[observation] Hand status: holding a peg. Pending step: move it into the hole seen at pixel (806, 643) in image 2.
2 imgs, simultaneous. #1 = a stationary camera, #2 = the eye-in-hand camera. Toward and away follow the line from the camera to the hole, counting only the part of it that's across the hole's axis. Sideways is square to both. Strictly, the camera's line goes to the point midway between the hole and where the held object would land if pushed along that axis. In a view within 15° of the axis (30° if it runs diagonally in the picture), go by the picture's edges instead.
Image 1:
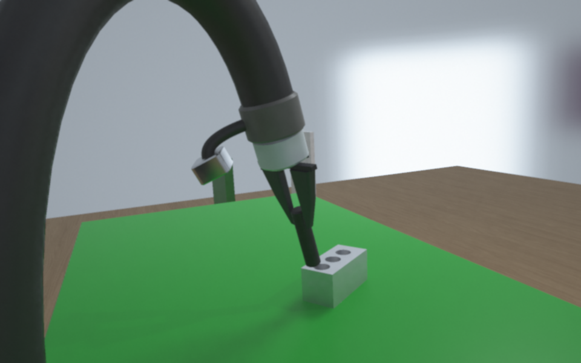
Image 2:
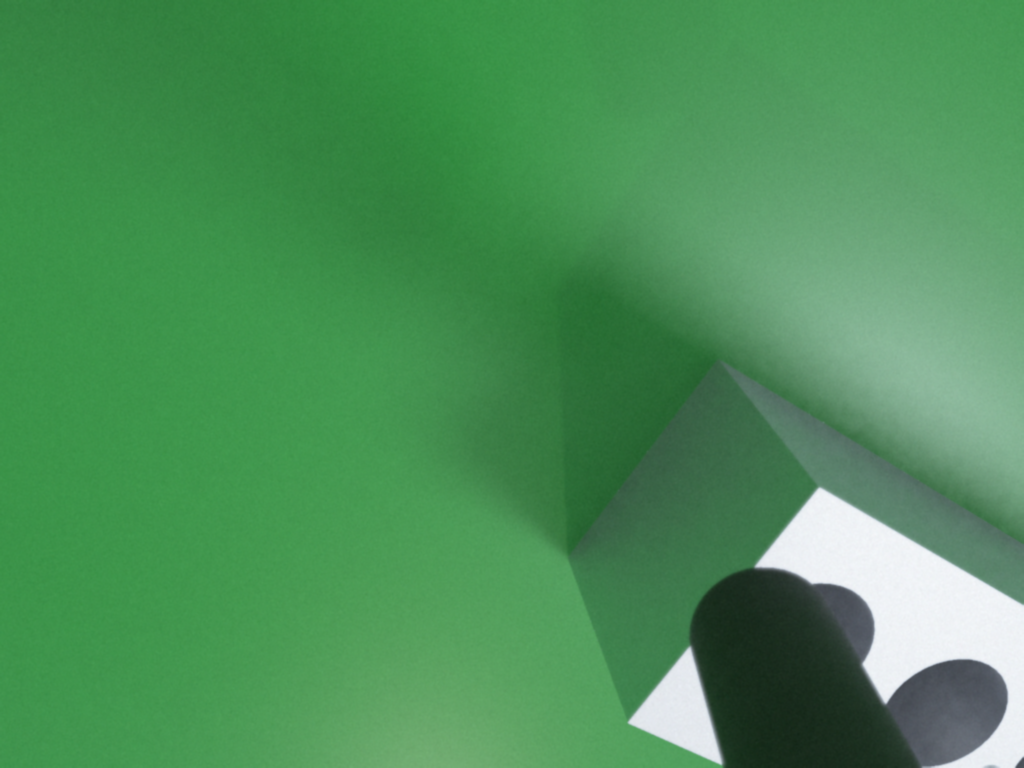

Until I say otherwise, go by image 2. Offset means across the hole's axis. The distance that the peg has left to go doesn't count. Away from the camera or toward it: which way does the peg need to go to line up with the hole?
away
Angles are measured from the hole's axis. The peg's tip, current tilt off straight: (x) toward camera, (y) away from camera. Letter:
y
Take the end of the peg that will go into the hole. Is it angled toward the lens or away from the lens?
Away from the lens
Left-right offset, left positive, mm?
4.6 mm
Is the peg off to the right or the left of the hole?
It's off to the left.
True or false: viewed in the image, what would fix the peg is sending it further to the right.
True
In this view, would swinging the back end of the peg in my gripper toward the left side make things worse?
Yes
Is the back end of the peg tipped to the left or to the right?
left
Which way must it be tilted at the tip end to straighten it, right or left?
left
